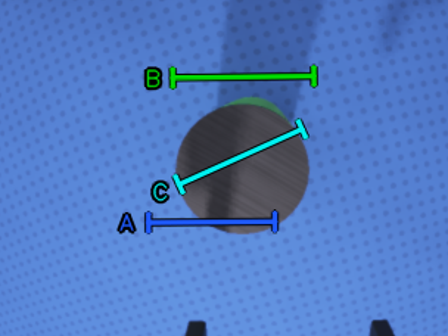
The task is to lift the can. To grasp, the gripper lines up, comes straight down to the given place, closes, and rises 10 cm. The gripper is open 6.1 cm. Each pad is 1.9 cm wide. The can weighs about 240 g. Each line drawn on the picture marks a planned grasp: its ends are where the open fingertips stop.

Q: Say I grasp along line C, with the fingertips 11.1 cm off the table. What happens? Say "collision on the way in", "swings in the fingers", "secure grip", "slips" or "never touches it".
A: secure grip
